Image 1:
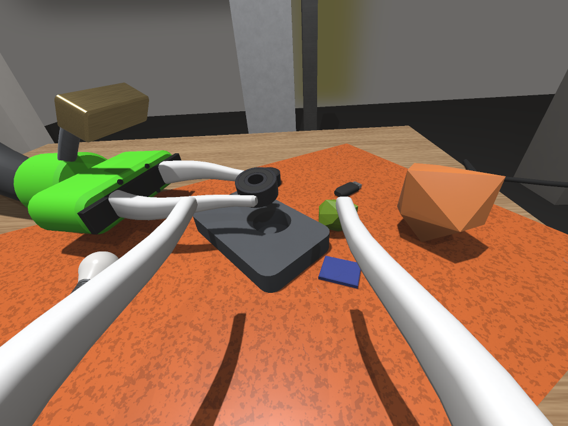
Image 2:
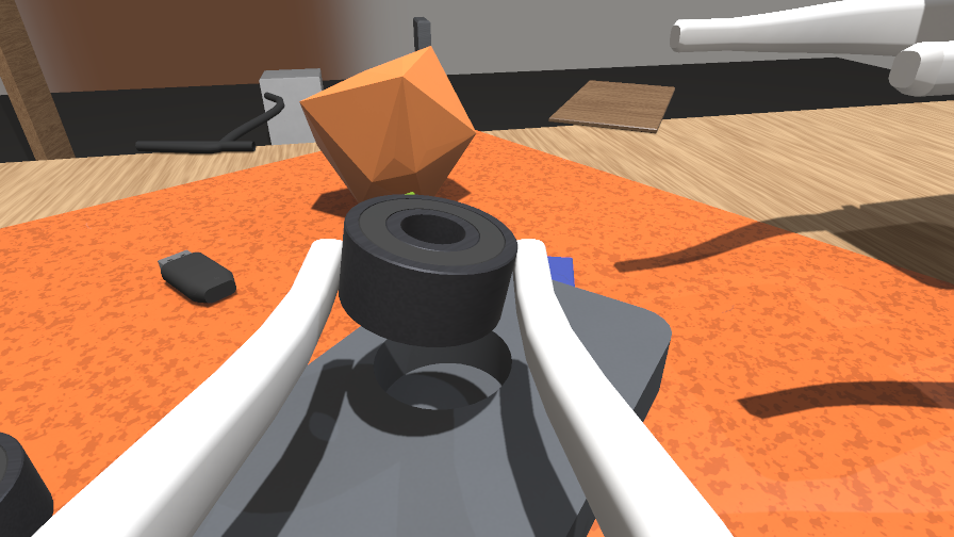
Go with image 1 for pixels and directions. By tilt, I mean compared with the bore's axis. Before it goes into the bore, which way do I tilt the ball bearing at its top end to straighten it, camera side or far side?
Far side
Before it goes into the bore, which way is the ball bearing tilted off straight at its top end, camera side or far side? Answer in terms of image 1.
Camera side
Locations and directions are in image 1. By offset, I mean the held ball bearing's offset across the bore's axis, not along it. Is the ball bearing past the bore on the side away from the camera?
Yes
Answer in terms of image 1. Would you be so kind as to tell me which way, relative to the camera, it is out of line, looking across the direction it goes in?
Away from the camera
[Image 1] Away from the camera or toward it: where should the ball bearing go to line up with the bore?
Toward it
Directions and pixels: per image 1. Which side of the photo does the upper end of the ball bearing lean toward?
The left.
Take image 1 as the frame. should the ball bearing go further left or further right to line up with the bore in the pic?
further right
